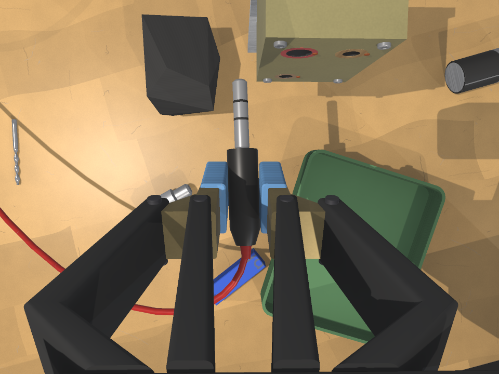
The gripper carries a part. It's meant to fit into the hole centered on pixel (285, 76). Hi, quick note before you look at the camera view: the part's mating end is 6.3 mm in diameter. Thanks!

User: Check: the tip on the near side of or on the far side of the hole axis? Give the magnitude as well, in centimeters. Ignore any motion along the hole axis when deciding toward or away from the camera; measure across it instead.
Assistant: Near side, 2.45 cm

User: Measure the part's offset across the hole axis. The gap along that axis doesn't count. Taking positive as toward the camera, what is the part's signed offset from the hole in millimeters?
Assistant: +24.5 mm

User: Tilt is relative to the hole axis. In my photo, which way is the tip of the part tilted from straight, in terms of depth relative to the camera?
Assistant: Away from the camera

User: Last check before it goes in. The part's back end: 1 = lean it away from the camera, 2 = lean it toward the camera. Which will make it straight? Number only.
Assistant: 1
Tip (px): (239, 80)
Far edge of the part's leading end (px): (240, 81)
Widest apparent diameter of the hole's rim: 13 px
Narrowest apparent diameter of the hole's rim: 3 px
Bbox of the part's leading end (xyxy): [234, 78, 244, 81]
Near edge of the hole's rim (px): (286, 75)
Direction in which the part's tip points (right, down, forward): [-0.04, -1.00, 0.01]
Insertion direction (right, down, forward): [0.00, -1.00, -0.08]
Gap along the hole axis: 0.68 cm
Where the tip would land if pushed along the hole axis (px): (239, 64)
